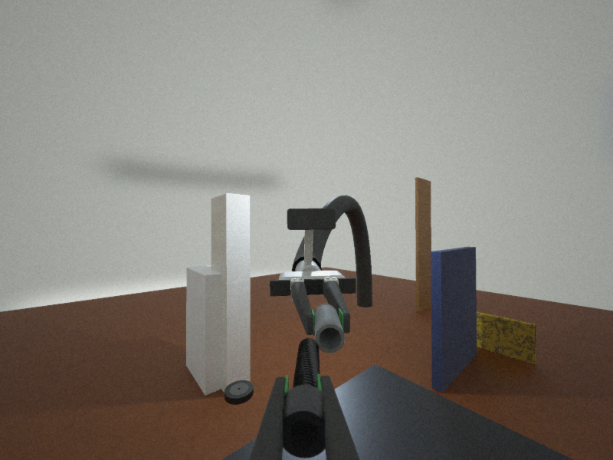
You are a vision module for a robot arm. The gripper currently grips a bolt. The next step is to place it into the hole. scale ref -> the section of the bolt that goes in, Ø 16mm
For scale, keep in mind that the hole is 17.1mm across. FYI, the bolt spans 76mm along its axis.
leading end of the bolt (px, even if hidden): (308, 347)
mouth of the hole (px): (330, 338)
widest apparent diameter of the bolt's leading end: 19 px
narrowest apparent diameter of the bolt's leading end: 18 px
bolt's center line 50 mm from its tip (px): (306, 393)
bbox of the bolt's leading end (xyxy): [299, 338, 318, 356]
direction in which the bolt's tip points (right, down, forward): [0.04, -0.02, 1.00]
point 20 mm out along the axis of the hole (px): (332, 352)
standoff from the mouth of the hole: 0.4 mm
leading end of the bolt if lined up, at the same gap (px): (330, 338)
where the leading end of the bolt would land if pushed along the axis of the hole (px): (308, 347)

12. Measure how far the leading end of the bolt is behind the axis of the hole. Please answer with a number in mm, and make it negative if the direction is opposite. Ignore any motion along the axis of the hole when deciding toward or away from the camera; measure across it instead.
4.9

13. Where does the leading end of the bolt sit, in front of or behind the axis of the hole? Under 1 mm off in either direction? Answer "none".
behind

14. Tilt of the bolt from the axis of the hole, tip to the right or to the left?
right

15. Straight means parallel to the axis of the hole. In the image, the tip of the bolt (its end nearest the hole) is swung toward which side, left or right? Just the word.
right
